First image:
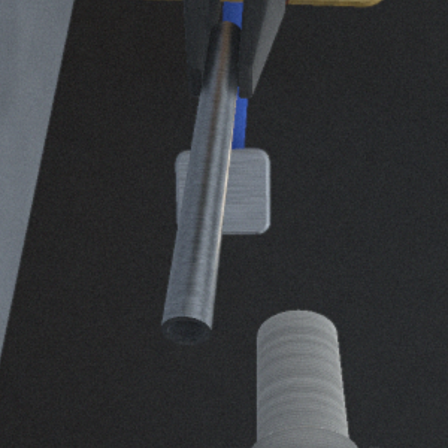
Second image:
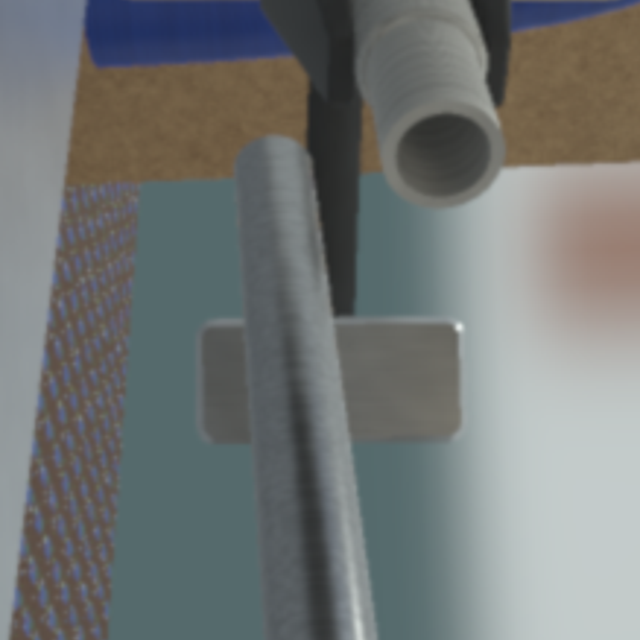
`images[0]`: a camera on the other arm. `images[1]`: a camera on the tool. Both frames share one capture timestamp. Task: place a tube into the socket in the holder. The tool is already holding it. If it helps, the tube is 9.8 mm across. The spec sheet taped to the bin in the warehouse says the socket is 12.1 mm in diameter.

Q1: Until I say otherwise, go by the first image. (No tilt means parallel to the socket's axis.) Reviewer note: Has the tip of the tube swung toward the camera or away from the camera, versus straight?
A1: The tip has swung 7° away from the camera.
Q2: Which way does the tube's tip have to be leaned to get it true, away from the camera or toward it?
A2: Toward
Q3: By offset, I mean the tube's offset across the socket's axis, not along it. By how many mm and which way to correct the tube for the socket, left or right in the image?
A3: 21.5 mm right
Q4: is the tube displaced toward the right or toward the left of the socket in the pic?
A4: toward the left
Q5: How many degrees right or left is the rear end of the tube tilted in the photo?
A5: 2° right.
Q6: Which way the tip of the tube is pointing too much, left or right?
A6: It points too much to the left.
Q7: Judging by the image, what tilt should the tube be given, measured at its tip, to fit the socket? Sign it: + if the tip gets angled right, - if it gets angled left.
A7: 2°
